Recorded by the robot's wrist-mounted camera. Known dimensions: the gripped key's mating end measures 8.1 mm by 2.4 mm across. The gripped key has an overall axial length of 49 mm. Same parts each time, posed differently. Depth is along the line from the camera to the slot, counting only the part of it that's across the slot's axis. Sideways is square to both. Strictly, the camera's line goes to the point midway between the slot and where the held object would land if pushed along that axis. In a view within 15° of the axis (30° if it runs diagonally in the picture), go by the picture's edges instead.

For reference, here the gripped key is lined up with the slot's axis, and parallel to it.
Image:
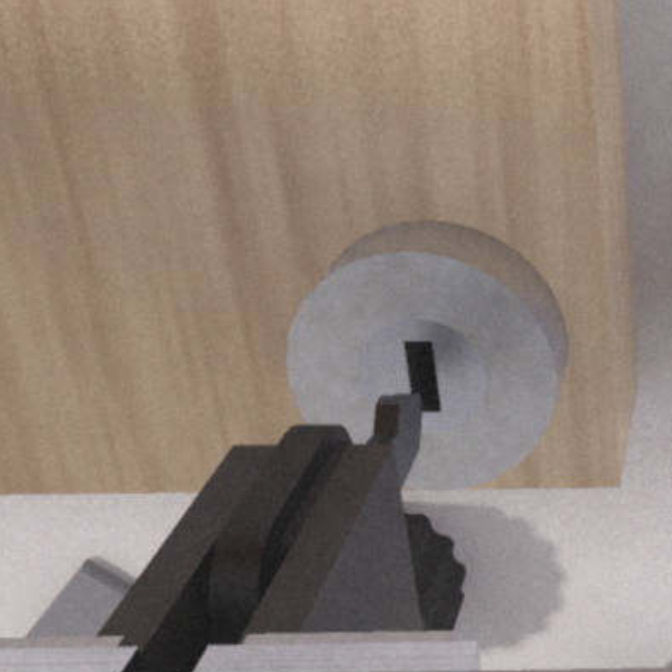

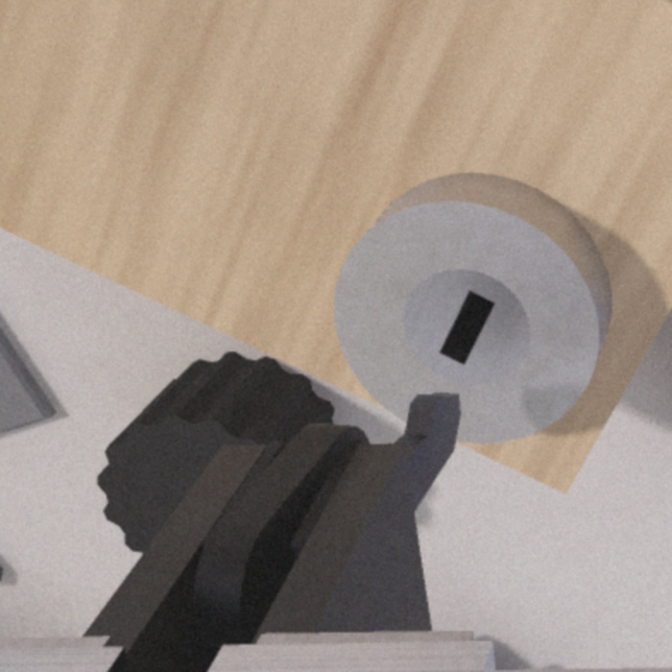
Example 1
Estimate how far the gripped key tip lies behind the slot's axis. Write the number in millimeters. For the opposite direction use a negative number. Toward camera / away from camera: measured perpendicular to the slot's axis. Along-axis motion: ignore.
+3.8
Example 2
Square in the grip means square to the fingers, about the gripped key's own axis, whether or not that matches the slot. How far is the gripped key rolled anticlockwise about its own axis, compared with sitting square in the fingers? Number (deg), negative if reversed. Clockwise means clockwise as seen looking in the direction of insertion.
-2
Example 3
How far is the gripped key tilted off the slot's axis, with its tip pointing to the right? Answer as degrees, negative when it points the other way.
+4
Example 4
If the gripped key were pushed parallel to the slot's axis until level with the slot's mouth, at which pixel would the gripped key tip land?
(470, 363)

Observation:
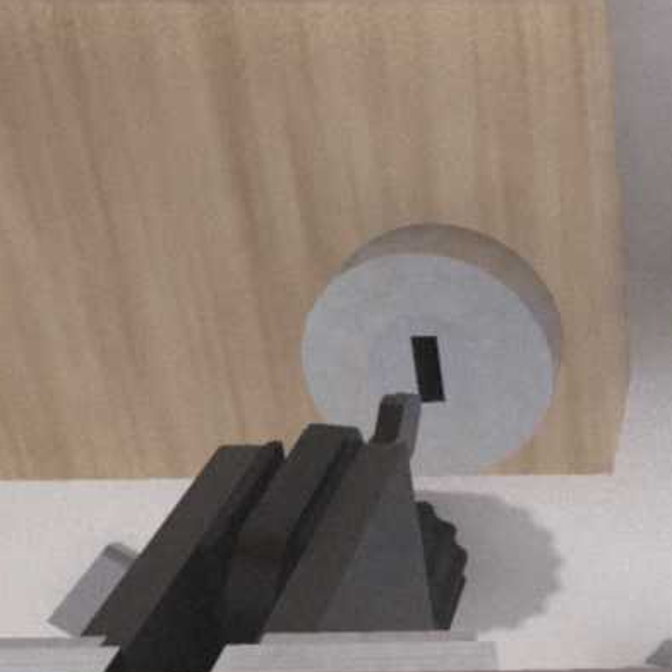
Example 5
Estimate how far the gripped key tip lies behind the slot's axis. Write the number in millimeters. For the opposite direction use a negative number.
-4.6
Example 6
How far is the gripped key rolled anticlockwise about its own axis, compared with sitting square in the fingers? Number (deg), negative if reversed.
-7
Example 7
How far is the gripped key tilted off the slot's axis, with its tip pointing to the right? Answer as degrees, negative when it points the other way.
0
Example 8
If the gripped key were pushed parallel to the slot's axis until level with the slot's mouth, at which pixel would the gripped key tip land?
(441, 338)

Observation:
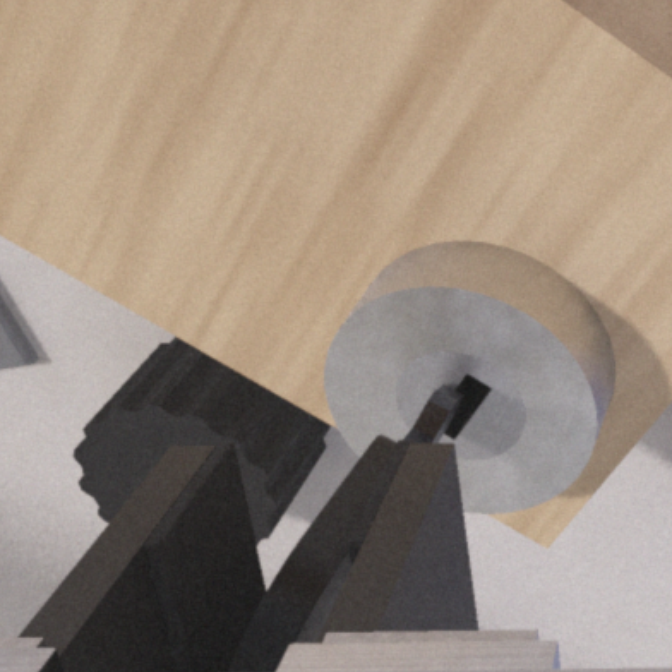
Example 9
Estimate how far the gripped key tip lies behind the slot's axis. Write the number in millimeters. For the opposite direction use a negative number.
-0.7
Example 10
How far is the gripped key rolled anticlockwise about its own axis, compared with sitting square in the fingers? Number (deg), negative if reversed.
-29
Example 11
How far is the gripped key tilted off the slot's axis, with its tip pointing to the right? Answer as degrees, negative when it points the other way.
+3
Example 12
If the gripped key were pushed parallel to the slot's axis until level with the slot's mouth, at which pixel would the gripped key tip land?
(450, 396)

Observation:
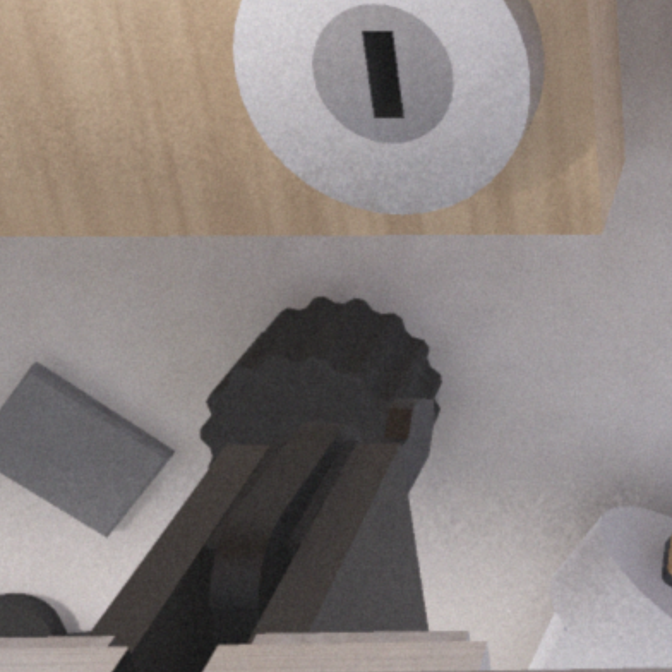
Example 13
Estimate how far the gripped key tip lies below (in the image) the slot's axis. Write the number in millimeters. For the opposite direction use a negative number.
+33.7
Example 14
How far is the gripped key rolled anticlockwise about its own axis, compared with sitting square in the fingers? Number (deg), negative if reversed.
-3
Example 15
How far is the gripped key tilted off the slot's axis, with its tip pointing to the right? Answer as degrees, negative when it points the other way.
+2
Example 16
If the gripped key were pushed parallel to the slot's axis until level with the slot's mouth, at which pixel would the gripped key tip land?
(440, 373)

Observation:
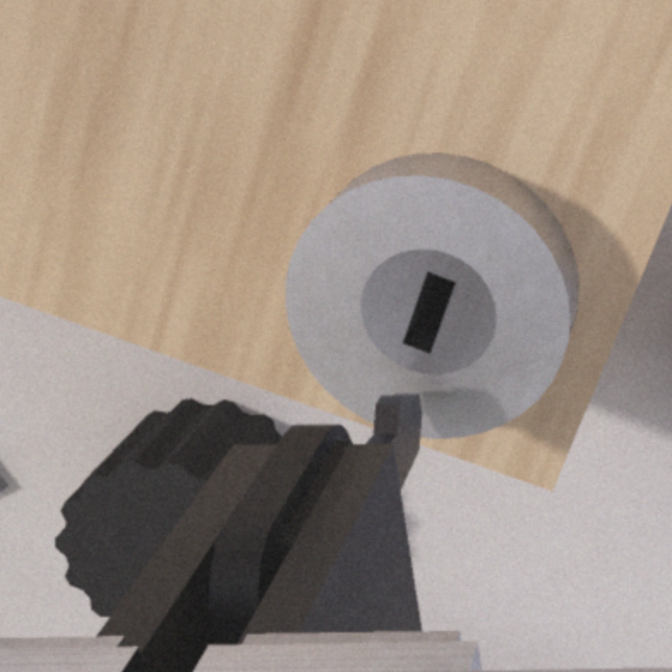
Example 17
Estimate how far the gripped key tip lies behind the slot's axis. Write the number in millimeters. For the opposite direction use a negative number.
+9.2
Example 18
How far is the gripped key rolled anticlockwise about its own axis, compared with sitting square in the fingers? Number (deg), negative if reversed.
0
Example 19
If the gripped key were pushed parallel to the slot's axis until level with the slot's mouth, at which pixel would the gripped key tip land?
(414, 393)

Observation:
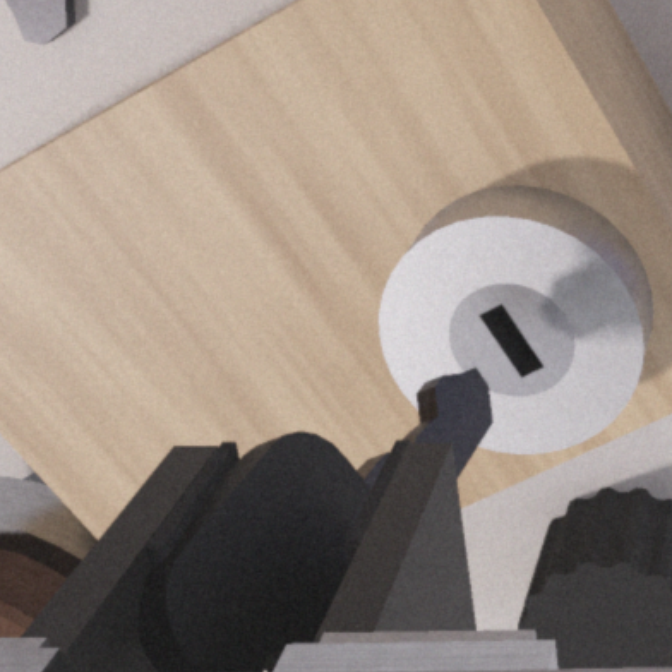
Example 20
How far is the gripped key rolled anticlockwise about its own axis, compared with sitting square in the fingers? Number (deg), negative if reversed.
+27
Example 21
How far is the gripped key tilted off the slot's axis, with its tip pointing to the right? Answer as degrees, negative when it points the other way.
+5
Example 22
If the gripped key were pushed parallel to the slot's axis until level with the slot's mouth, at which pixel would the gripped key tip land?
(493, 339)

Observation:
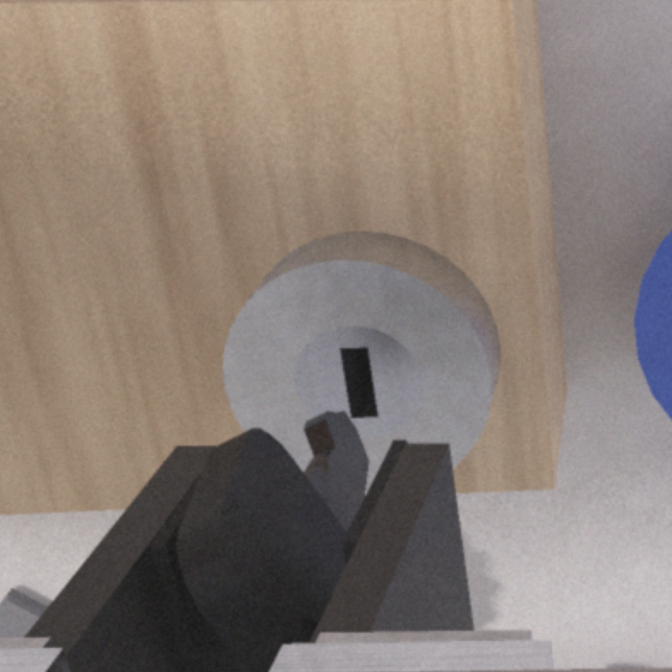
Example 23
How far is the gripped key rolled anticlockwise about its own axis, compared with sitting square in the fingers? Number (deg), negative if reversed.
+24
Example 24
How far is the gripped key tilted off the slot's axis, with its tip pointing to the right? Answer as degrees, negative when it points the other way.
-5
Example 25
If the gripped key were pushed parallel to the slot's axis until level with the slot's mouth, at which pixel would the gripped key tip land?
(359, 383)
